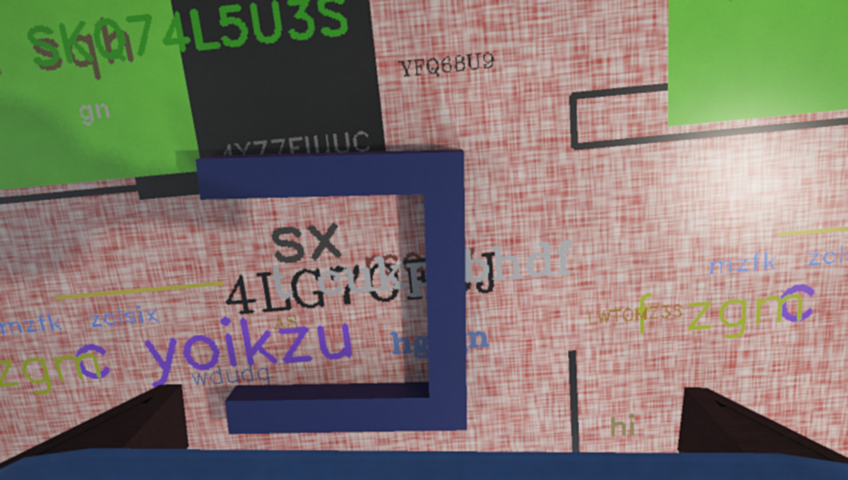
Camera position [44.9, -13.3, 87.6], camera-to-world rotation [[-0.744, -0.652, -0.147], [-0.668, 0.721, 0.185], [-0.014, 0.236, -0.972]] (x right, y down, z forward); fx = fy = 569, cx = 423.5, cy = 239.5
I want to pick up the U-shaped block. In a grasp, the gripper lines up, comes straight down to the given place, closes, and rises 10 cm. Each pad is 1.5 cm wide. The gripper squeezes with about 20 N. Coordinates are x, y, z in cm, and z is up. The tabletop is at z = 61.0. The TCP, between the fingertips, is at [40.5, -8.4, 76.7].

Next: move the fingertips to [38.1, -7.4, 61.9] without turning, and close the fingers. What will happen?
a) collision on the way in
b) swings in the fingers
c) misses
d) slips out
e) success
e

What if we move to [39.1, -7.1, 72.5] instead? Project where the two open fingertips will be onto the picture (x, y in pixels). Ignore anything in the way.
[259, 398] and [620, 400]

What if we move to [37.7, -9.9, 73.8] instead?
[348, 385] and [749, 388]

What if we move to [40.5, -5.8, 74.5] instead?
[161, 437] and [567, 440]

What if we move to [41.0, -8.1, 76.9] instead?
[152, 417] and [656, 420]

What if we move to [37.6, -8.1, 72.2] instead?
[321, 402] and [677, 404]
